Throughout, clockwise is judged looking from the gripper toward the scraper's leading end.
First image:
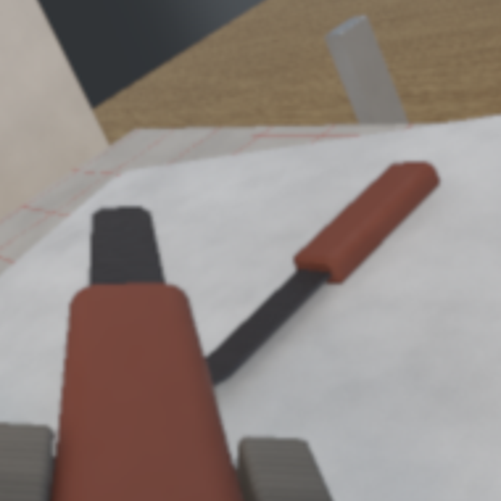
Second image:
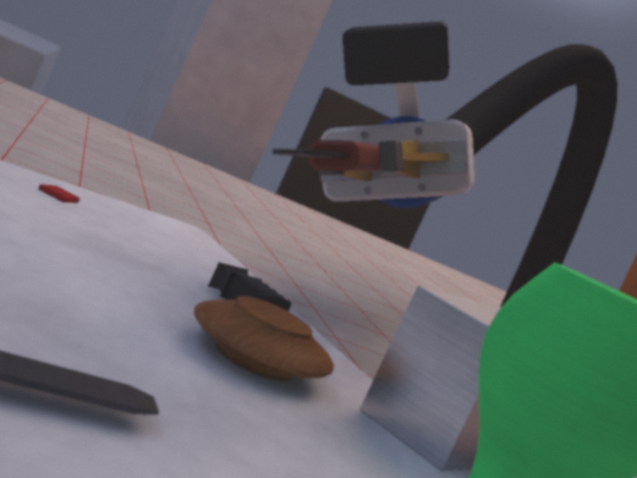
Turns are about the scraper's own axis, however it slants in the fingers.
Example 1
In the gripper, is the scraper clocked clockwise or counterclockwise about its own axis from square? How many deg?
5 deg counterclockwise
